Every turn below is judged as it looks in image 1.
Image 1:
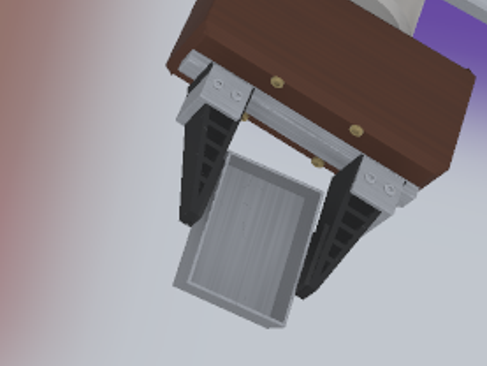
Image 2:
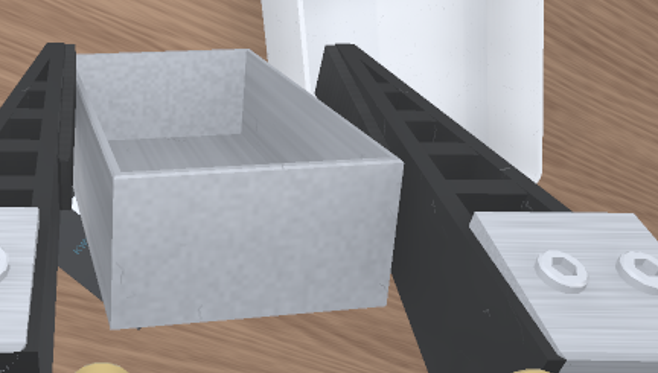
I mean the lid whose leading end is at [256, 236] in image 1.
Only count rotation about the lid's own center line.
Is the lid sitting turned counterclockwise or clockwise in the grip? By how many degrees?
counterclockwise, 9 degrees
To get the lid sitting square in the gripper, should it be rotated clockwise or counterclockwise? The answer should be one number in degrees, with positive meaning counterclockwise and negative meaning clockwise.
-9
